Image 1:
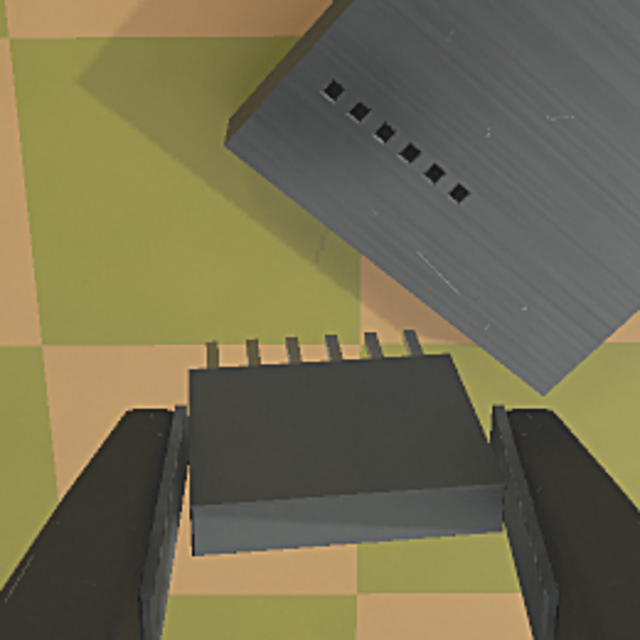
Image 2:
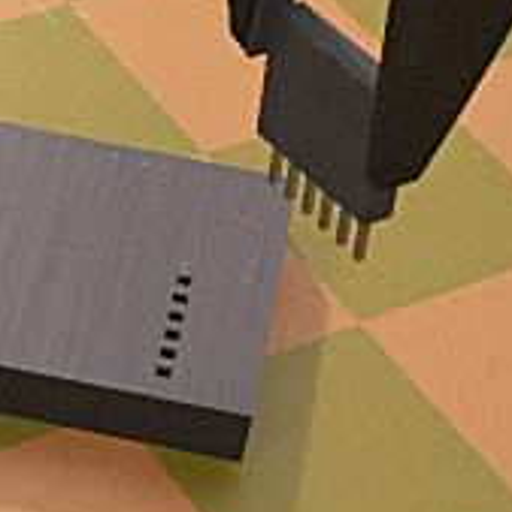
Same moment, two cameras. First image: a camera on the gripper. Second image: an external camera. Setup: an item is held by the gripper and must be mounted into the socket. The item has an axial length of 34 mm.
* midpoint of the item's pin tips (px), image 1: (311,340)
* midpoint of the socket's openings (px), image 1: (397,144)
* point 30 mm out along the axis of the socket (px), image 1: (417,230)
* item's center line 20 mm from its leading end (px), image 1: (331,435)
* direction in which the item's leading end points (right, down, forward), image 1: [-0.11, -0.35, 0.93]
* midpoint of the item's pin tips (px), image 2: (315,220)
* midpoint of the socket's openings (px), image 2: (174,325)
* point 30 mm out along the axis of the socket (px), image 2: (200,199)
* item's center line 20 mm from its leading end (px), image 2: (331,121)
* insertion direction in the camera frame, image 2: [-0.07, 0.62, 0.78]
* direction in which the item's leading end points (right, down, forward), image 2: [-0.01, 0.70, 0.72]
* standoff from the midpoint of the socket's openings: 30.4 mm
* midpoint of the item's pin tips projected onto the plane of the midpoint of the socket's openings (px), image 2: (282,346)
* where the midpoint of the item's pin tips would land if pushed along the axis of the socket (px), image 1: (310,236)
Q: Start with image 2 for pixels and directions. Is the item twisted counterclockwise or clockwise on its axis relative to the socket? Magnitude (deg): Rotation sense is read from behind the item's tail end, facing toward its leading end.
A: 41° counterclockwise
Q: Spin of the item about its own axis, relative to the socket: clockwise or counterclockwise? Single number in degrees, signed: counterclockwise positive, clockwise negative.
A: 41
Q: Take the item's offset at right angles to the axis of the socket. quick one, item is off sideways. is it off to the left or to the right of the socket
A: to the right
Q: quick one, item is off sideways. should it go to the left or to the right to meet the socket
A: to the left
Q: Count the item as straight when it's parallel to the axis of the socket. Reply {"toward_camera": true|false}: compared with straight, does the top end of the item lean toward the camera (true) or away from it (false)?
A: {"toward_camera": false}
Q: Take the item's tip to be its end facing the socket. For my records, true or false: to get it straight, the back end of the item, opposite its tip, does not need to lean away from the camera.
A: True
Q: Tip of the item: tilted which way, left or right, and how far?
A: 4° to the right
